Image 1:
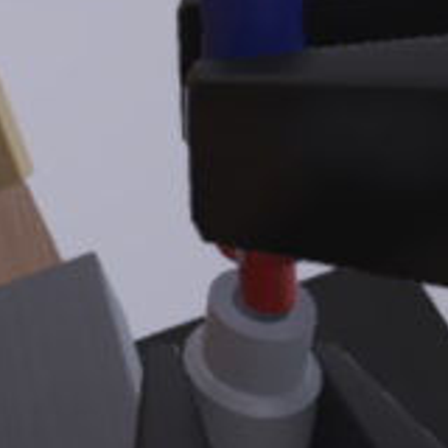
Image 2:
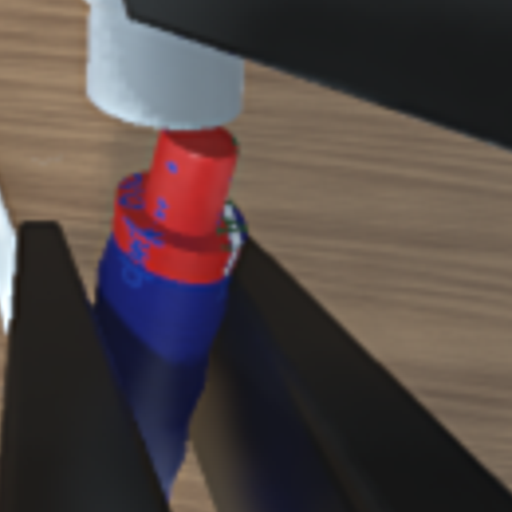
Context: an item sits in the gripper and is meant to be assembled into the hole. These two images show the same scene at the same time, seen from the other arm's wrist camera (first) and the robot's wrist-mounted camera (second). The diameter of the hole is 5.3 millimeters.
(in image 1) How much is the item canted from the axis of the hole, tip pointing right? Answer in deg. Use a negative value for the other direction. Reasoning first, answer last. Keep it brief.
Tip at [268, 298]
20 mm back along its center line: [255, 92]
If it were straight, that would be at [299, 108]
The difference has a component of 46.0 px left
At about 12.61 px/mm, that's 46.0 / 12.61 = 3.6 mm
Its rear end leans asin(3.6 / 20) = 10° that way, so its tip points right
Final answer: +10
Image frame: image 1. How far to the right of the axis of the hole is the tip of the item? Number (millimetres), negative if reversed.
+0.5
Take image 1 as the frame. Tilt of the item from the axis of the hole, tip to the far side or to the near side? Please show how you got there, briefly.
If it were straight, the item would be seen about 50° from end-on
It's seen about 56° from end-on
Its rear end leans 56 - 50 = 6° to the far side, so its tip points to the near side
Final answer: Near side
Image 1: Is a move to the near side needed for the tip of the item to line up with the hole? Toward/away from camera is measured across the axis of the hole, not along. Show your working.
Image 1: tip at [268, 298], hole at [261, 302]
Image 2: tip at [200, 136], hole at [163, 96]
Let g be the gap along the axis, d the offset away from image 1's camera, and s the offset to the right in image 1
s ≈ 0.5 mm
In image 1 it looks 0.5 mm out along the axis: 0.76 g + 0.65 d = 0.5
In image 2 it looks 2.4 mm across the axis (right is positive): -0.87 d + 0.5 s = 2.4
Solving: g = 2.8 mm, d = -2.5 mm
Final answer: No
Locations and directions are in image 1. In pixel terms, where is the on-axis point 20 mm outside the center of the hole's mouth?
[290, 118]
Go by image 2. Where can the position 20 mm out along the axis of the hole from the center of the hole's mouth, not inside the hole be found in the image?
[150, 384]
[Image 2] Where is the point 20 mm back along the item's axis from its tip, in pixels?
[134, 387]
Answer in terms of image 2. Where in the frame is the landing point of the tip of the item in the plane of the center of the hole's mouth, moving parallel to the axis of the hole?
[202, 96]
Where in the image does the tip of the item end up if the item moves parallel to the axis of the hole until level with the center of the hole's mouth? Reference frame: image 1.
[264, 321]
